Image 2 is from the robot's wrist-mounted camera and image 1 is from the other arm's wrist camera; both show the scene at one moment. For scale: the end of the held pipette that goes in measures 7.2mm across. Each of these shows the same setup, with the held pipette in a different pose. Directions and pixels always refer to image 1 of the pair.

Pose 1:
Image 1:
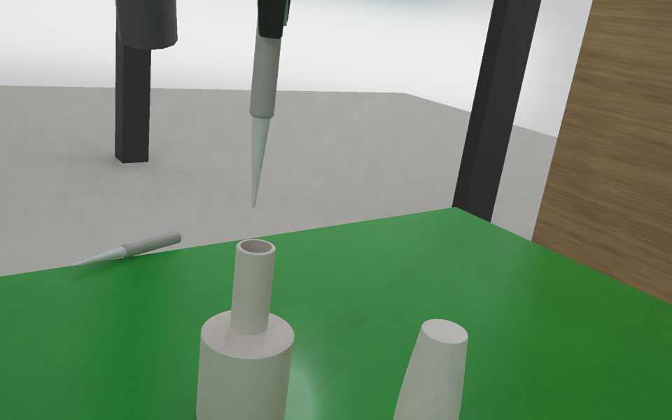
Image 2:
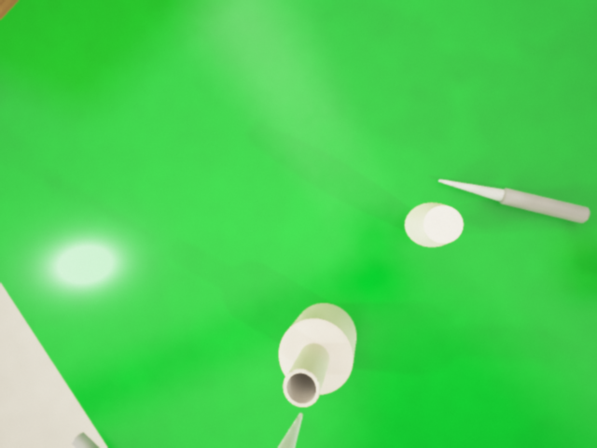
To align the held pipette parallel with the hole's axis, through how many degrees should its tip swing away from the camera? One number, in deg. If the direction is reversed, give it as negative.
1.2
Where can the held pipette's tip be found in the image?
x=252, y=207

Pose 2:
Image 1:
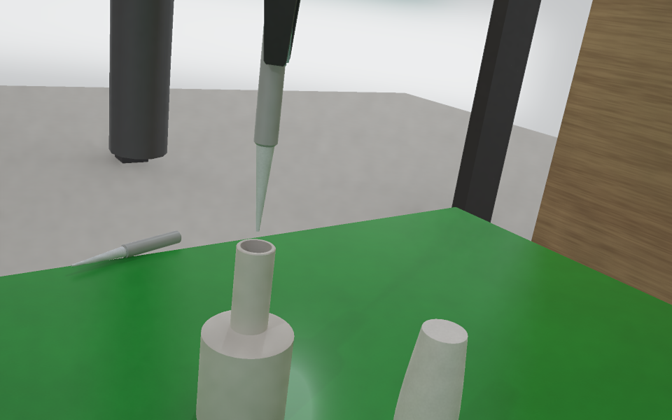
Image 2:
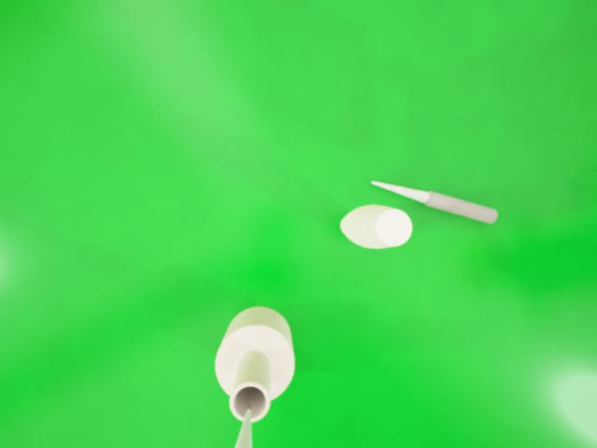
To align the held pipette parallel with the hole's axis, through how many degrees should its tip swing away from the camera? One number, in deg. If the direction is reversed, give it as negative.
0.0
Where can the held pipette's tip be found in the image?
x=257, y=231

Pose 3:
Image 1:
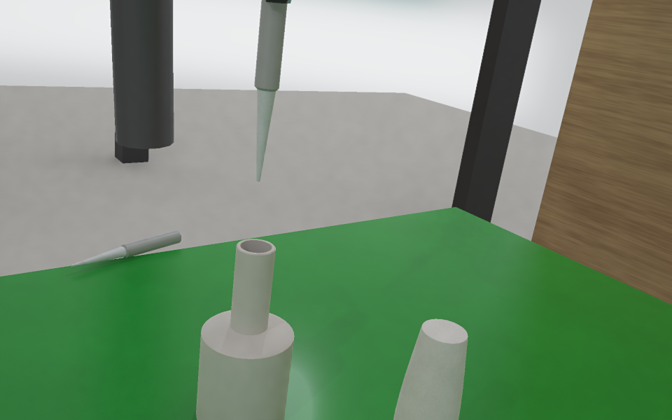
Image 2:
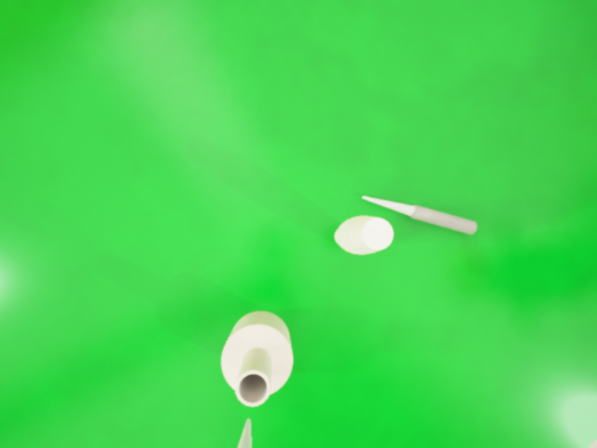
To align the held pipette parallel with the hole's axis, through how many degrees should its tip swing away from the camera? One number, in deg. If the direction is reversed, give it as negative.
-0.1
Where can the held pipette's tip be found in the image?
x=258, y=181

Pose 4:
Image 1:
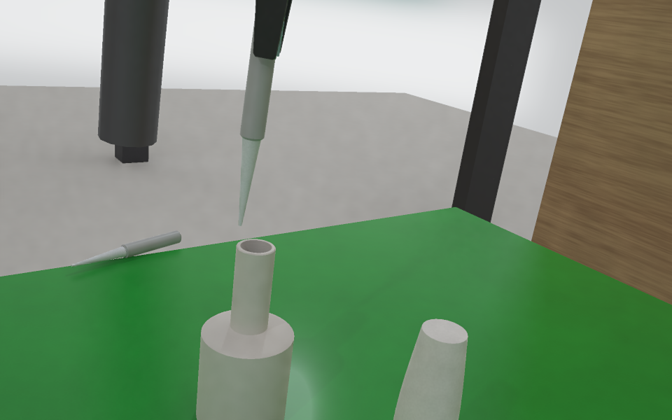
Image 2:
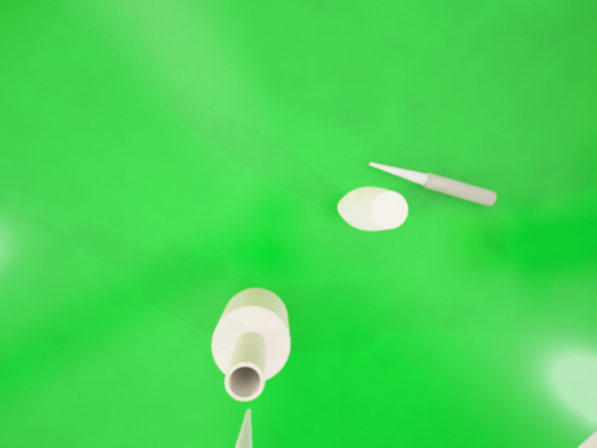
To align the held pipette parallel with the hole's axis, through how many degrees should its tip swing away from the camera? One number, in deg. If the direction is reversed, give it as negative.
-0.6
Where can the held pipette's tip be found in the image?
x=240, y=225

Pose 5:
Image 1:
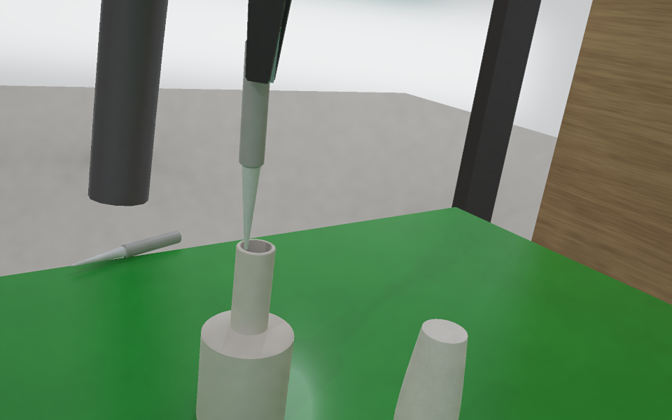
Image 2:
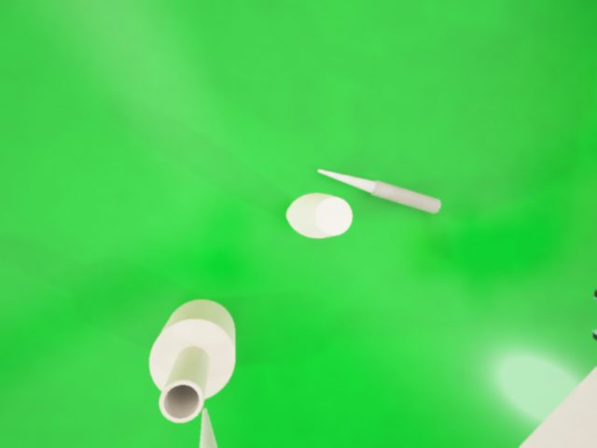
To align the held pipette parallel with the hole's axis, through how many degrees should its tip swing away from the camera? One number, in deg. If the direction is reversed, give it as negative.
-6.7
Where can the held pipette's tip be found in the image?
x=246, y=248
